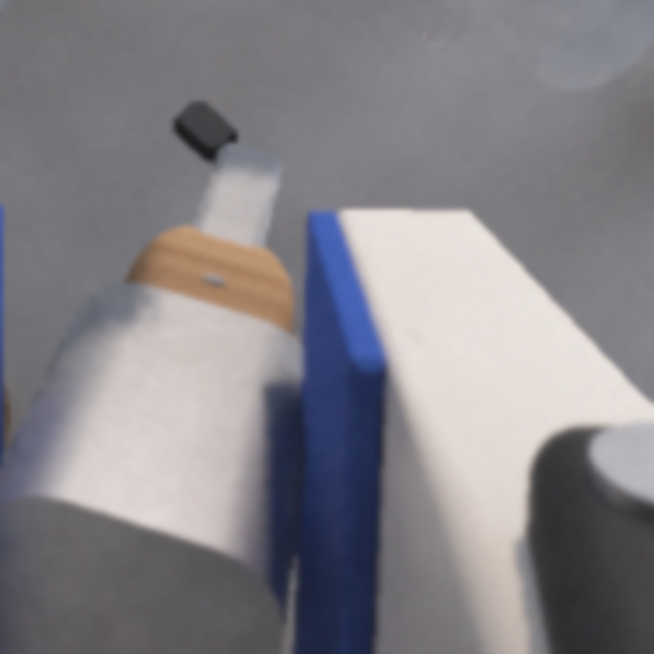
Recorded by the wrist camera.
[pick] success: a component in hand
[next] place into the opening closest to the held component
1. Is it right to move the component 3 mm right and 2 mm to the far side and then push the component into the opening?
Not yet. That move goes the wrong way. Tilt the component's rear end 6 degrees right, pivoting on its tip. Turn it 29 degrees clockwise, as seen from its rear end. Move the component 3 mm left and 2 mm to the far side. Then guide it straight in.
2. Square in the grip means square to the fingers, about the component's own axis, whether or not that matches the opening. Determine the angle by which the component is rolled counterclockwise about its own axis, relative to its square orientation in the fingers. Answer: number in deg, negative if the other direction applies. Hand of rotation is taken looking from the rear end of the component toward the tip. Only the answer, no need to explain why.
-13
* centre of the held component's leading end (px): (248, 167)
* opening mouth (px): (205, 132)
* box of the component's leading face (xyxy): [215, 142, 282, 193]
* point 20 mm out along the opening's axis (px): (195, 242)
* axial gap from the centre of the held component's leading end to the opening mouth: 12 mm
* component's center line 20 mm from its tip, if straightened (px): (248, 305)
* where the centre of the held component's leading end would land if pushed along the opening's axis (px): (248, 108)
